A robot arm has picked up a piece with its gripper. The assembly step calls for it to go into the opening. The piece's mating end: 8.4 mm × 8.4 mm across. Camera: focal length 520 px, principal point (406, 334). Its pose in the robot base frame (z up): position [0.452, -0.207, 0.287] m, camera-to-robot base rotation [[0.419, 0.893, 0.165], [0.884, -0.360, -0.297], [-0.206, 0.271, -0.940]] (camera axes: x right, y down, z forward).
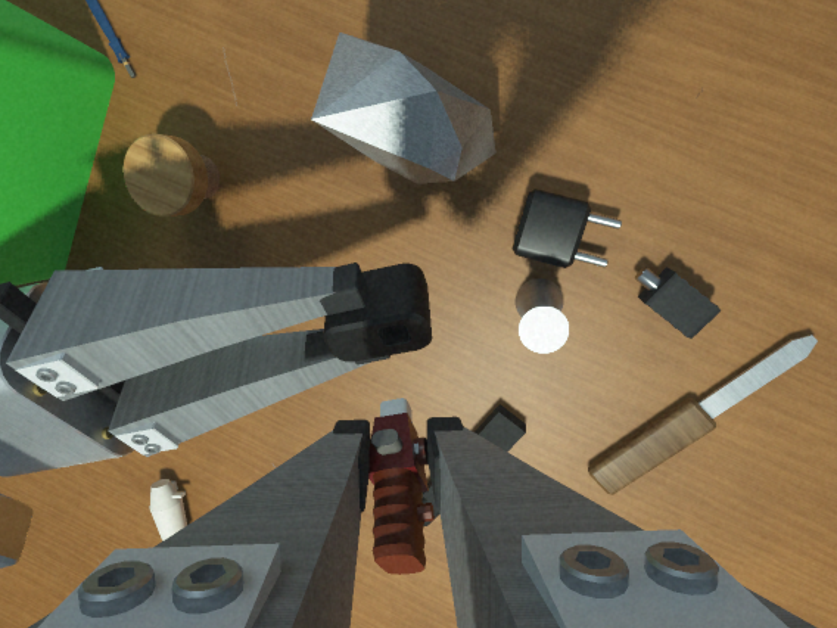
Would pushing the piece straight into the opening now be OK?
Yes. It's lined up and straight, so push it straight in.
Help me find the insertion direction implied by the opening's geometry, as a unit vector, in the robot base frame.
[-0.61, 0.07, -0.79]
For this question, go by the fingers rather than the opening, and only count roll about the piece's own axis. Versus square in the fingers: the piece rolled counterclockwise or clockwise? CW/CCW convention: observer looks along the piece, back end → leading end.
counterclockwise
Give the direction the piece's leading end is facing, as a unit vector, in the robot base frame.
[-0.61, 0.06, -0.79]
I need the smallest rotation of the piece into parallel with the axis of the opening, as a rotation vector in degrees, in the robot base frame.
[0, 0, 0]
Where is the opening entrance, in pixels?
(394, 335)
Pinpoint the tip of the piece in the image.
(396, 406)
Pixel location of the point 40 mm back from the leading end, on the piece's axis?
(399, 542)
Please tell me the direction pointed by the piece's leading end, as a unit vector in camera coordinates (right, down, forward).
[-0.04, -0.78, 0.62]
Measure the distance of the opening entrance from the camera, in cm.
17.4 cm
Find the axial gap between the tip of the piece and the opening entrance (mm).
27.1 mm
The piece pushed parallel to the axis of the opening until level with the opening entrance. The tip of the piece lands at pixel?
(394, 336)
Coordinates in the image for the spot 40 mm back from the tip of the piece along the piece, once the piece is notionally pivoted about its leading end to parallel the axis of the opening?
(399, 542)
